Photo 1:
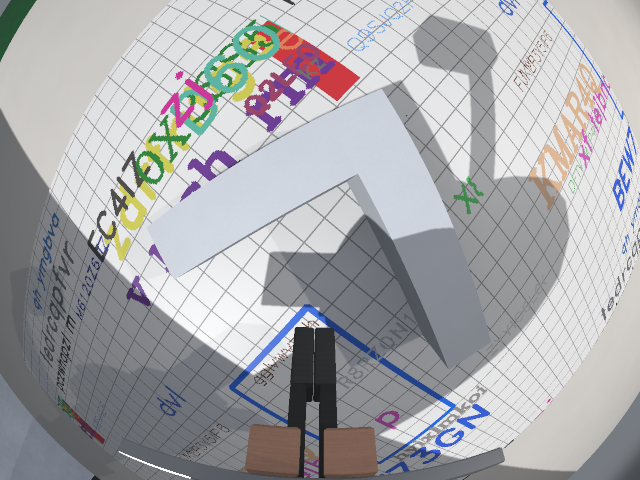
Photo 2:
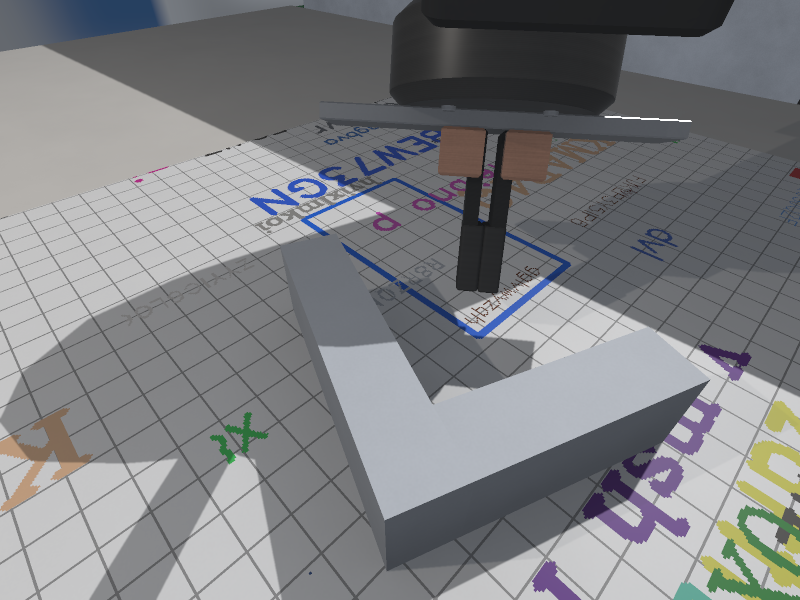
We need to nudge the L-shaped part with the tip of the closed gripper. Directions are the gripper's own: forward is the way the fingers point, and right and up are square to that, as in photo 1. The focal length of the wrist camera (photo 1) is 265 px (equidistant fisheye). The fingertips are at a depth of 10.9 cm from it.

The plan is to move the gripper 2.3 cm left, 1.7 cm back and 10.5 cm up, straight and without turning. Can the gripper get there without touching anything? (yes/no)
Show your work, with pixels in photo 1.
Path of the gripper's tip: (314, 340) to (198, 48)
Height above the table: 2.2 cm to 8.3 cm
Nothing is in the way.
Answer: yes
